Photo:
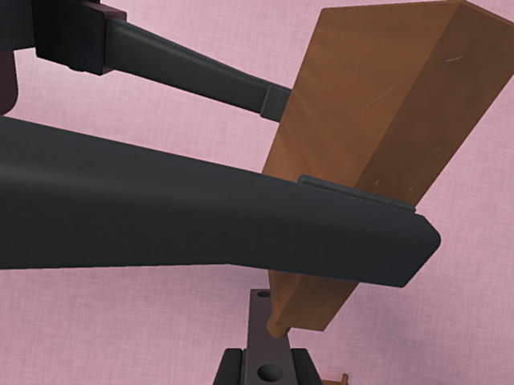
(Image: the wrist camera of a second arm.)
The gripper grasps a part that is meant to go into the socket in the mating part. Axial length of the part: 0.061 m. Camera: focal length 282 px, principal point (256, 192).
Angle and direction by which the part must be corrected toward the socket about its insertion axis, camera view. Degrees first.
8° clockwise

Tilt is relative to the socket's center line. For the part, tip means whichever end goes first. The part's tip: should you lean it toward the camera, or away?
toward

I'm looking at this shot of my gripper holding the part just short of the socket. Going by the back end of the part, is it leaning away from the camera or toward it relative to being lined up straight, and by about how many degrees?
Toward the camera, 28°

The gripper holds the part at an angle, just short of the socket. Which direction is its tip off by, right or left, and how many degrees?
Left, 19 degrees

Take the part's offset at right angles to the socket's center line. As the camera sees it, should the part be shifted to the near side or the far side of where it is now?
the near side
